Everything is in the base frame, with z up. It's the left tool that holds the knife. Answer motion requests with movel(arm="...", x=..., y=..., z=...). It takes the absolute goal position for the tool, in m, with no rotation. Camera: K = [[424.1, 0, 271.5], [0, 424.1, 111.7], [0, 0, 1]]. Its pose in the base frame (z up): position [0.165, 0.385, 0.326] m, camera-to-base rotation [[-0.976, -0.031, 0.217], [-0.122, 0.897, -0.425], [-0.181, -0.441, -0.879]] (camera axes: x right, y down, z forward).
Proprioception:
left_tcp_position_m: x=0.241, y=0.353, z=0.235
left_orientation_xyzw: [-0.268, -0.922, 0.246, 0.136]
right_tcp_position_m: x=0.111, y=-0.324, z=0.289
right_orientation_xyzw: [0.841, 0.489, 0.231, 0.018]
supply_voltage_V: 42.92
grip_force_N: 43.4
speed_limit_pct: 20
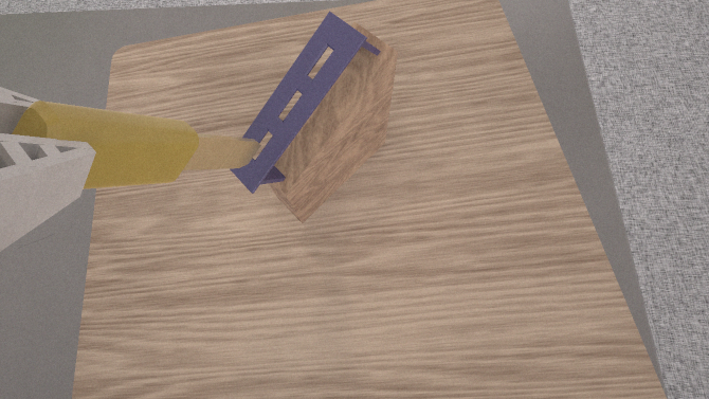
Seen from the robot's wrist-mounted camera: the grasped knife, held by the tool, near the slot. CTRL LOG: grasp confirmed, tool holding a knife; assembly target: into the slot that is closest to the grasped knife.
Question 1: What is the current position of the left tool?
x=0.241, y=0.353, z=0.235

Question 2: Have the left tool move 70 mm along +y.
movel(arm="left", x=0.241, y=0.423, z=0.235)

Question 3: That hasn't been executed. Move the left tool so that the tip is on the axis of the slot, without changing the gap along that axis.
movel(arm="left", x=0.245, y=0.349, z=0.235)
